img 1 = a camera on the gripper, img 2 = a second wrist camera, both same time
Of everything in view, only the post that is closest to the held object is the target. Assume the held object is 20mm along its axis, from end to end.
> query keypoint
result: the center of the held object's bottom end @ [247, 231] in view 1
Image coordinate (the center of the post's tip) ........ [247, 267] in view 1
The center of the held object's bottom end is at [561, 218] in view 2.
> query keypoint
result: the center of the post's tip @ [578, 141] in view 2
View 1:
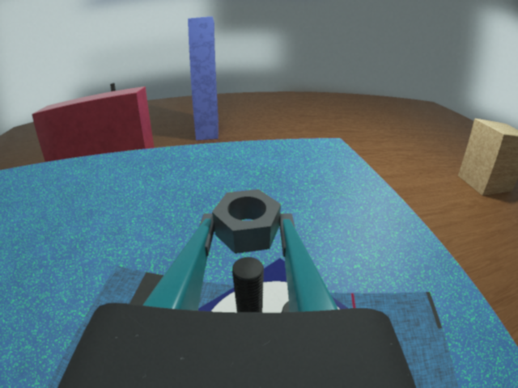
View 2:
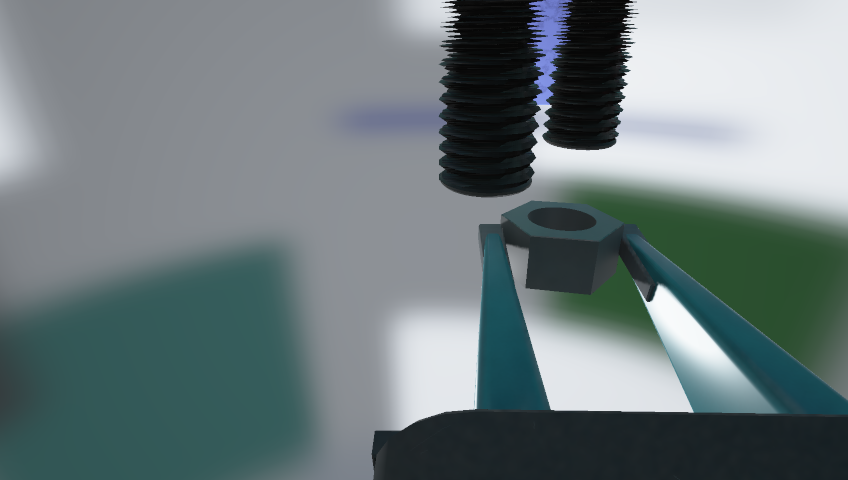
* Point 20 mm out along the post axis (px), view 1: [246, 247]
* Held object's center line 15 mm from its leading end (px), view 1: [247, 214]
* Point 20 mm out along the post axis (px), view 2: [570, 197]
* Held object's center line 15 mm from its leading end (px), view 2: [556, 254]
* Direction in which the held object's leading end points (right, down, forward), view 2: [0.00, -0.92, -0.40]
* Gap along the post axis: 30.3 mm
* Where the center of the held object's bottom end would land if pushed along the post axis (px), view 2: [572, 137]
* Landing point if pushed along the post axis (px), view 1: [248, 261]
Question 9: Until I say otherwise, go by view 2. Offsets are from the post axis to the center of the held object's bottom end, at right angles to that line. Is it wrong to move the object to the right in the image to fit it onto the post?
No
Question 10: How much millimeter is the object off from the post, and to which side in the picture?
2.1 mm to the left
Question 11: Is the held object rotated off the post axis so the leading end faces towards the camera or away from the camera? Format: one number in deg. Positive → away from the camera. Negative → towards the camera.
3.3
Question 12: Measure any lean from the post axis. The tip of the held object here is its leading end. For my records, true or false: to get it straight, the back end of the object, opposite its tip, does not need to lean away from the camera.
False
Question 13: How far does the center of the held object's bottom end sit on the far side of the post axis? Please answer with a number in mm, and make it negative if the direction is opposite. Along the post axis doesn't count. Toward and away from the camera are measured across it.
5.1
